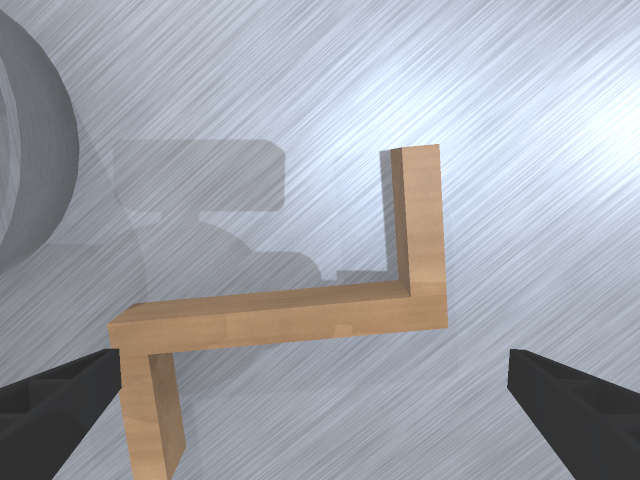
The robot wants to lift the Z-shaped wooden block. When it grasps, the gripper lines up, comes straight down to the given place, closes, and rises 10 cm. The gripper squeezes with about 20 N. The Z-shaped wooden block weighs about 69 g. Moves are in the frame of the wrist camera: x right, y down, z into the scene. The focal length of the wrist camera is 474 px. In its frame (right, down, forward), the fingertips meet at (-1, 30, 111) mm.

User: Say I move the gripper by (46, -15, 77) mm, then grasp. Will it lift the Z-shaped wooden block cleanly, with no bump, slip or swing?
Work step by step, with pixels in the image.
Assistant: Open fingertips: (318, 278) and (547, 279)
Their height above the table: 37 mm
Way in: clear.
Between the pads: nothing. They close 7 mm short of it.
Answer: No.
